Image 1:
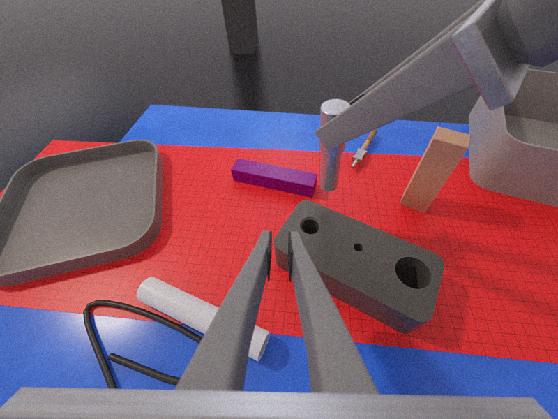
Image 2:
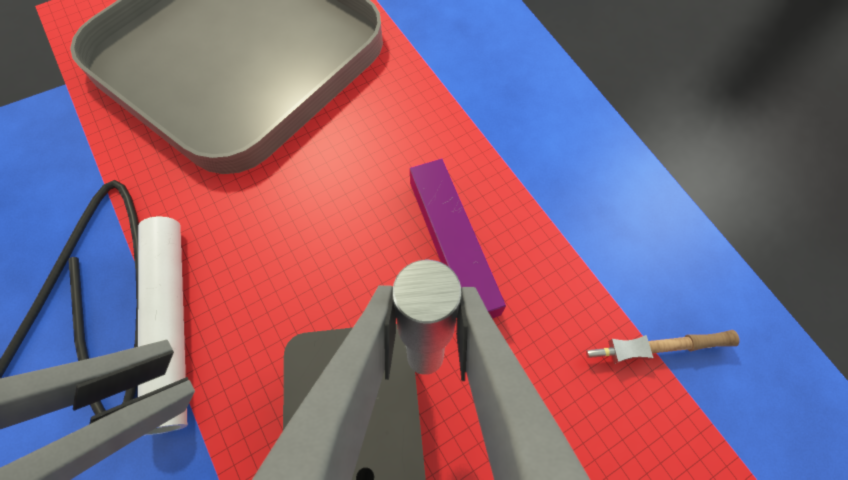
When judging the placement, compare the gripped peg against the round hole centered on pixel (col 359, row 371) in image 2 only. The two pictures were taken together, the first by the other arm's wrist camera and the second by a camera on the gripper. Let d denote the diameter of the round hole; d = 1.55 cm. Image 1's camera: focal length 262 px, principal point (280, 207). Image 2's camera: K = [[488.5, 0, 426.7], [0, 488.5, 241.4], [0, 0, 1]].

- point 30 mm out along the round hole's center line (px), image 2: (350, 359)
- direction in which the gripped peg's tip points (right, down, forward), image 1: [0.08, 0.64, 0.76]

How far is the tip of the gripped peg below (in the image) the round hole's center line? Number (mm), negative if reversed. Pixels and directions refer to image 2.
-2.3
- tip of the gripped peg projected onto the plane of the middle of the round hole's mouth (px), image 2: (425, 366)
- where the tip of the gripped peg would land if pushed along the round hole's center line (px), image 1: (326, 202)
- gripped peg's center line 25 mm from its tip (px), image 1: (330, 164)

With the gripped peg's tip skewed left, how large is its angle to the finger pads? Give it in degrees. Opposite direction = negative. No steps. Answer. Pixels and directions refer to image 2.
0.1
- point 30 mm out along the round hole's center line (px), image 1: (312, 204)
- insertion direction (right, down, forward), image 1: [0.03, 0.61, 0.79]

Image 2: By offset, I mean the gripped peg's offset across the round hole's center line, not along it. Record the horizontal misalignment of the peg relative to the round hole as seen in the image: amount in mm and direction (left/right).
30.3 mm right

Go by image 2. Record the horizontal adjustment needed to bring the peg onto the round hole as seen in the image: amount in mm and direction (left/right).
30.3 mm left
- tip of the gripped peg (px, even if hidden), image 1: (328, 186)
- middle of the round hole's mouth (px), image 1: (310, 225)

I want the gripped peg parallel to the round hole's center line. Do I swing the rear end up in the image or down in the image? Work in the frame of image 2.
down
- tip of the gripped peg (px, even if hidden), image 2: (425, 357)
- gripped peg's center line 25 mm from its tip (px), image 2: (425, 340)
